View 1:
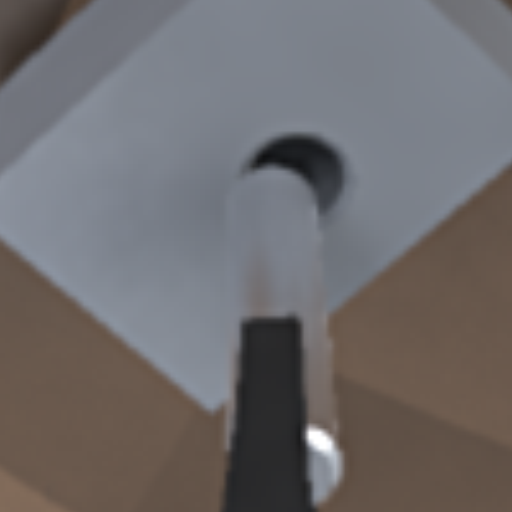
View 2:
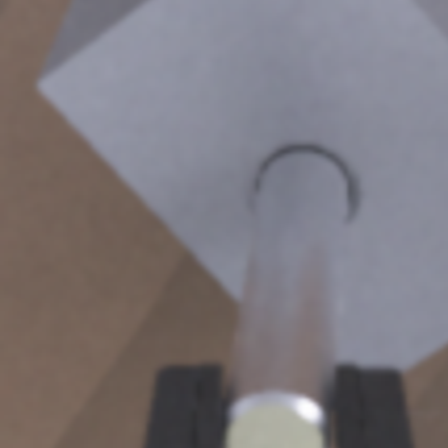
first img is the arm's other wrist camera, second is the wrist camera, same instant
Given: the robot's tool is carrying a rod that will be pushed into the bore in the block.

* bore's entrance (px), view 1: (297, 183)
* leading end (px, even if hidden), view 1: (271, 202)
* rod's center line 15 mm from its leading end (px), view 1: (275, 273)
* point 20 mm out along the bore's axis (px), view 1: (303, 275)
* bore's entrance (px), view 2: (303, 192)
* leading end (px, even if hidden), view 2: (303, 186)
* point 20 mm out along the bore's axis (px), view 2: (295, 281)
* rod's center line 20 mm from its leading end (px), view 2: (293, 278)
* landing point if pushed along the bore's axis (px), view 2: (305, 169)
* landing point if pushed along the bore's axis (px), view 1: (270, 184)
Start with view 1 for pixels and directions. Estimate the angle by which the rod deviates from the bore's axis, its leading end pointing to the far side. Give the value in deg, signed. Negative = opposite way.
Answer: -1
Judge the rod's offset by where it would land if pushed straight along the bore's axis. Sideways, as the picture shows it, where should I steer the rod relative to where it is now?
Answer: Further right
